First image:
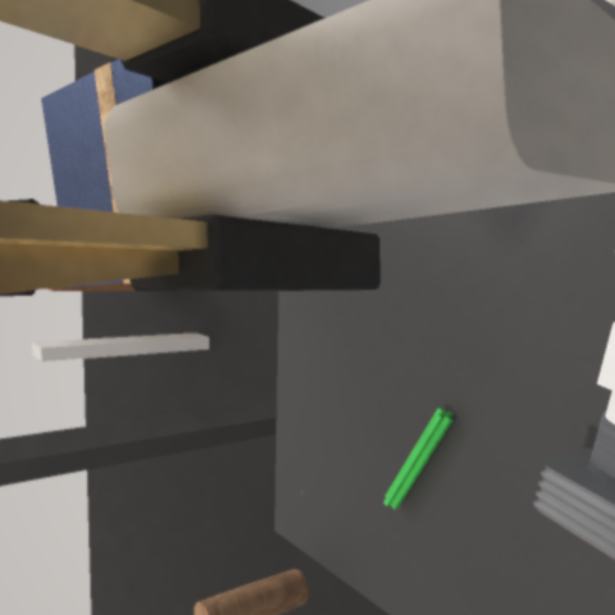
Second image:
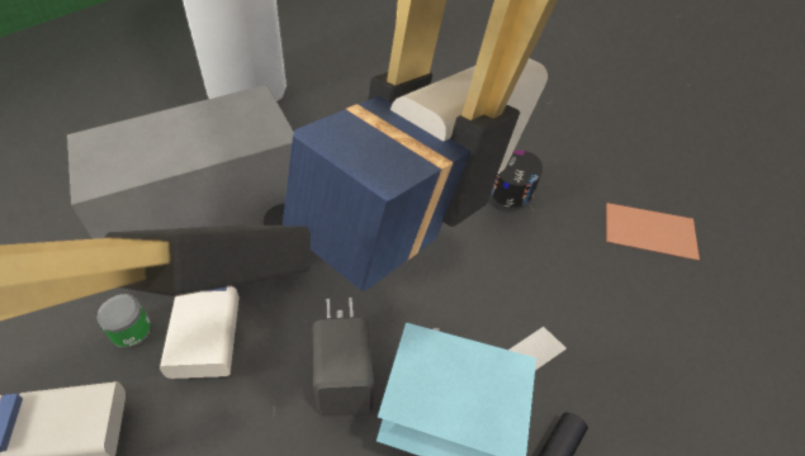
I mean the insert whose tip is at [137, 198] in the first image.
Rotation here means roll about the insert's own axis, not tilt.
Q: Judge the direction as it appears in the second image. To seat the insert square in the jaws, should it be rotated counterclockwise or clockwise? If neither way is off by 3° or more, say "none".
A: counterclockwise

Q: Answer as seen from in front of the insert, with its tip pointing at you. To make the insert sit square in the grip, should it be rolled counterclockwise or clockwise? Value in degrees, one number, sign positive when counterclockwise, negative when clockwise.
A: 5
